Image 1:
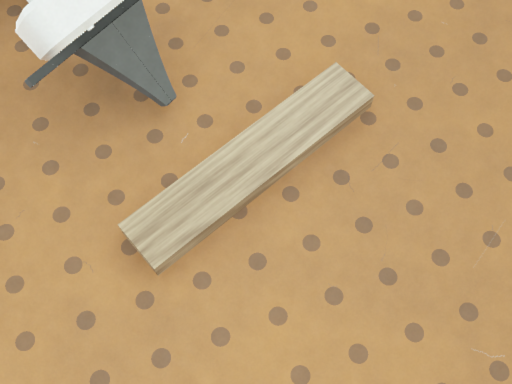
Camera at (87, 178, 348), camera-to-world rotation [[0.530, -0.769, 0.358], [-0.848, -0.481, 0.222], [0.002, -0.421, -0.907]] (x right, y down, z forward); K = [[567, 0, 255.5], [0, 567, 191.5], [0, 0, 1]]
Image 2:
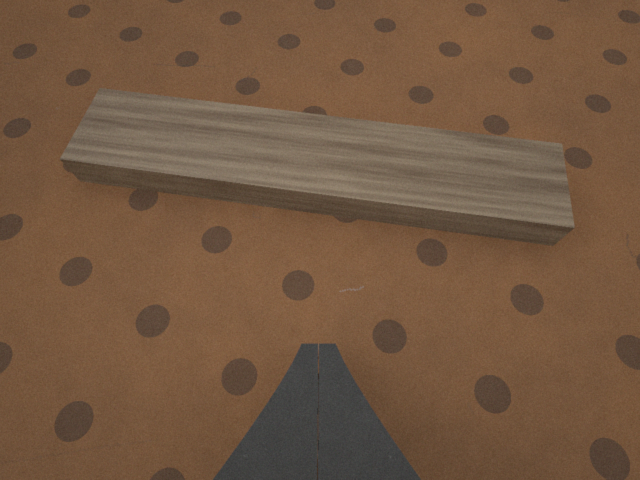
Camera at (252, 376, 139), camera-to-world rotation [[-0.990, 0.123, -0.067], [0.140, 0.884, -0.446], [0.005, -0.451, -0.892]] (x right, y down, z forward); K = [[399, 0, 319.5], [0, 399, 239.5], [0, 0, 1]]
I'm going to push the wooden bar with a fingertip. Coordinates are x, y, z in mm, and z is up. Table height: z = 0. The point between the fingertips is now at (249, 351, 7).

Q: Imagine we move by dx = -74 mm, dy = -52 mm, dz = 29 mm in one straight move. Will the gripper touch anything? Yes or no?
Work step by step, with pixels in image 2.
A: Path of the gripper's tip: (318, 354) to (520, 144)
Height above the table: 7 mm to 36 mm
Nothing is in the way.
Answer: No

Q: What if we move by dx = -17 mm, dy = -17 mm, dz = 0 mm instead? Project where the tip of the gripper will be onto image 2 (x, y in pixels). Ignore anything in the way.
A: (360, 298)

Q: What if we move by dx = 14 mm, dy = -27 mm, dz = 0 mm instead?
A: (268, 282)

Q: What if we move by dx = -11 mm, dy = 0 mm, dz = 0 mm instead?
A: (351, 349)

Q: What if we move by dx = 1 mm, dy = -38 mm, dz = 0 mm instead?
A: (301, 248)
